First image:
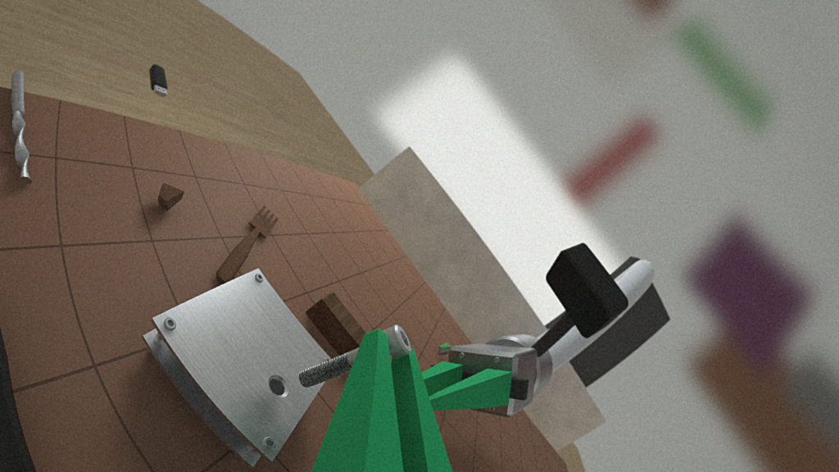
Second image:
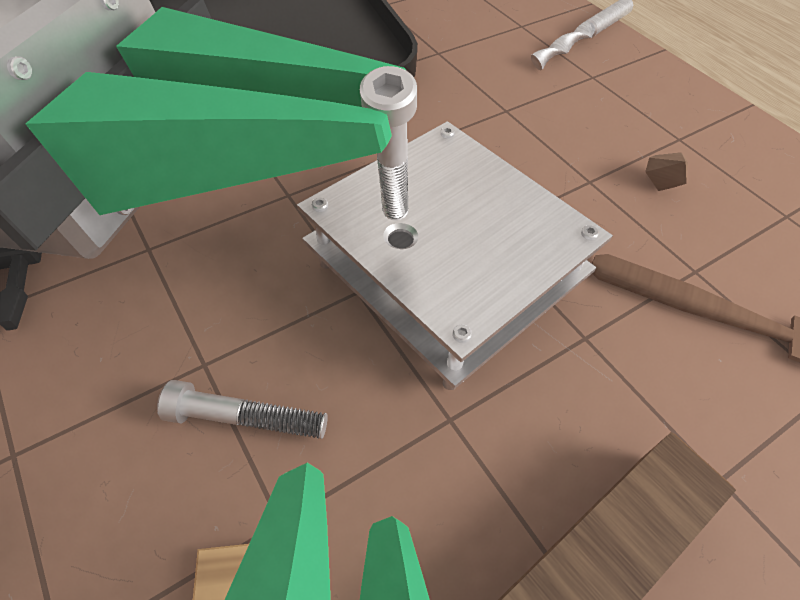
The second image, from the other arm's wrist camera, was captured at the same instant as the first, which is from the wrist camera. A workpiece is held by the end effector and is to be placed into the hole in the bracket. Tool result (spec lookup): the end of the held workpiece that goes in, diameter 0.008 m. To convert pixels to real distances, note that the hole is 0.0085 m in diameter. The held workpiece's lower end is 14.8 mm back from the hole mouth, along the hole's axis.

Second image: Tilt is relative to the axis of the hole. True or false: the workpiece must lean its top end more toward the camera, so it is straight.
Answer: False

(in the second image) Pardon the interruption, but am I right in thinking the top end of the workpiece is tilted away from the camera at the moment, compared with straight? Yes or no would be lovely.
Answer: No

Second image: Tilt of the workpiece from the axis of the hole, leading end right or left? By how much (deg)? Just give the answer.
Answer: right, 3 degrees

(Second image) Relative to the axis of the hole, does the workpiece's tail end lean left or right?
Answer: left

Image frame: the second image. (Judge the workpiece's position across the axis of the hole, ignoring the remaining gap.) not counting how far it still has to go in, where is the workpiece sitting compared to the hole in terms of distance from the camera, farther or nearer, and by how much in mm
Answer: nearer, 3.1 mm

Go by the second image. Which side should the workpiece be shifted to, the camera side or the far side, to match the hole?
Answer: The far side, 3.1 mm.
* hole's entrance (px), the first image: [278, 386]
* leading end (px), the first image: [303, 379]
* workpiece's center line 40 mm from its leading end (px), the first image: [383, 347]
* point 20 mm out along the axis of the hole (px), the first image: [304, 369]
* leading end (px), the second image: [395, 209]
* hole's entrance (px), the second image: [400, 235]
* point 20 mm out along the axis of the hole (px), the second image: [403, 189]
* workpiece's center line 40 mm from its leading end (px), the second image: [390, 115]
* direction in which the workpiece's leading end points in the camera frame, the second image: [0.02, 0.39, 0.92]
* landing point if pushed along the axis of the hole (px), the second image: [394, 242]
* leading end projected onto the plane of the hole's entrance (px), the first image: [284, 390]

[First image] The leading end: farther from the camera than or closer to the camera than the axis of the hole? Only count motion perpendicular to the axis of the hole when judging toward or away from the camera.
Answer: farther

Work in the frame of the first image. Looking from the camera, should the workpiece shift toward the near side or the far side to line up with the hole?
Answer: Near side
